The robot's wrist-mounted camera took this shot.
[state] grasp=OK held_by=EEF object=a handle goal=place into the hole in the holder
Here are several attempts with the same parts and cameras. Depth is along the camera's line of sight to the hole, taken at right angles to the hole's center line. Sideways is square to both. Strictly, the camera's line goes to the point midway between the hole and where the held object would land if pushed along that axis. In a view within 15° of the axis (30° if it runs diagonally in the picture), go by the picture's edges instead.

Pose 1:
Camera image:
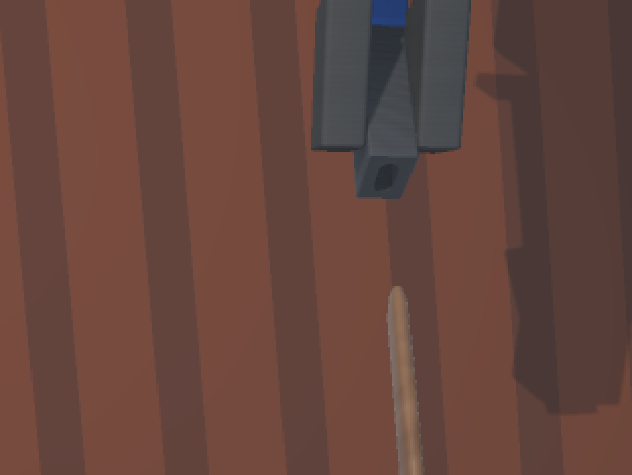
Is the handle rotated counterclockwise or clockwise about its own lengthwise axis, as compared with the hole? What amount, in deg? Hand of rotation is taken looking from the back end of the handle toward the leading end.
0 deg

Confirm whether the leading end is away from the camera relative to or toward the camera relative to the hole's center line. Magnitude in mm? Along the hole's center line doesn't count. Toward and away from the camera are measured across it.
0.0 mm
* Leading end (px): (395, 291)

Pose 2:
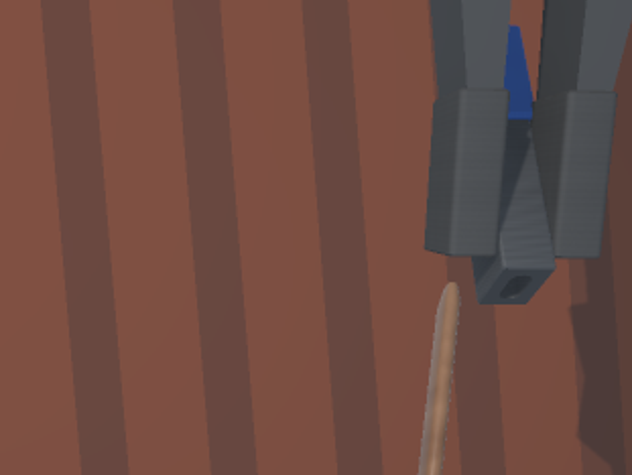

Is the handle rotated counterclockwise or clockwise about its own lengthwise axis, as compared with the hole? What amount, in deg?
0 deg

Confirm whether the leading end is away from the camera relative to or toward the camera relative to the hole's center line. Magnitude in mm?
6.2 mm toward
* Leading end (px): (450, 287)

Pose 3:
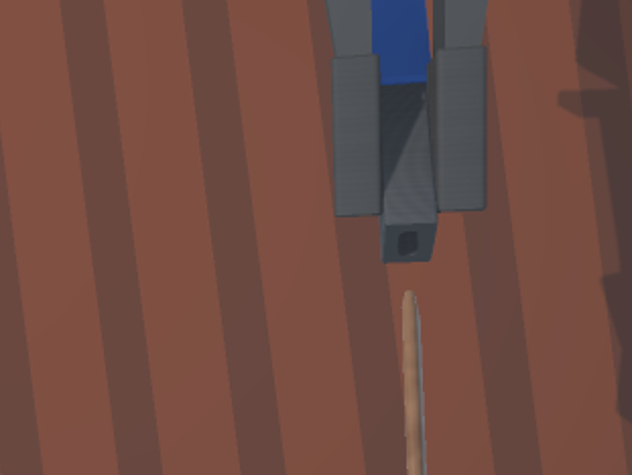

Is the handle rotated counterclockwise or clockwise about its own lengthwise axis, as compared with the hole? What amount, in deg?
11 deg counterclockwise

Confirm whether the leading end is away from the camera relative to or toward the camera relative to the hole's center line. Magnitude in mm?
3.3 mm away
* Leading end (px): (410, 295)

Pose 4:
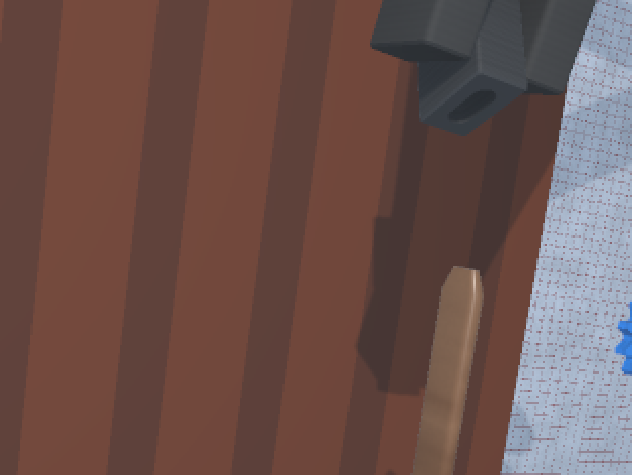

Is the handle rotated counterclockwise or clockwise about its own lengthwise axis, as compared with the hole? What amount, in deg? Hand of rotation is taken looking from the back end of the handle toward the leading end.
5 deg clockwise

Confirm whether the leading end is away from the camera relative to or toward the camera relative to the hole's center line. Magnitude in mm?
2.6 mm away
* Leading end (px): (466, 268)

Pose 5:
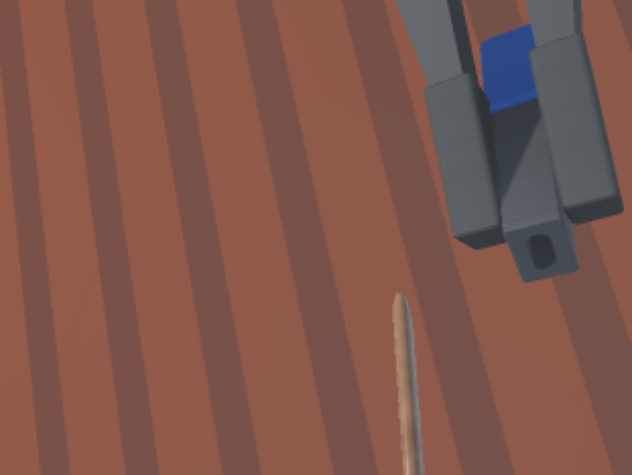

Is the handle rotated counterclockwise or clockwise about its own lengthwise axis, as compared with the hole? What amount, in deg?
9 deg clockwise

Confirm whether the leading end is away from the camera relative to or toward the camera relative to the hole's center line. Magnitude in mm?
8.7 mm away
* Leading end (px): (401, 298)

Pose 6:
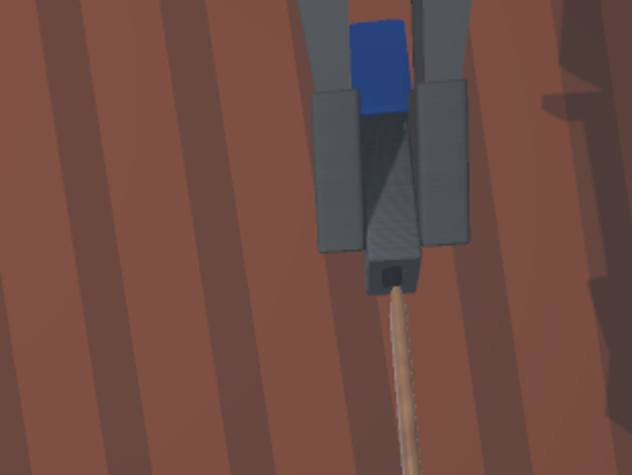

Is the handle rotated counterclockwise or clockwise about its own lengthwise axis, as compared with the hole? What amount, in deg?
0 deg

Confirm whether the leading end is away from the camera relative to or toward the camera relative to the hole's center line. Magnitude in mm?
0.0 mm
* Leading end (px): (395, 291)
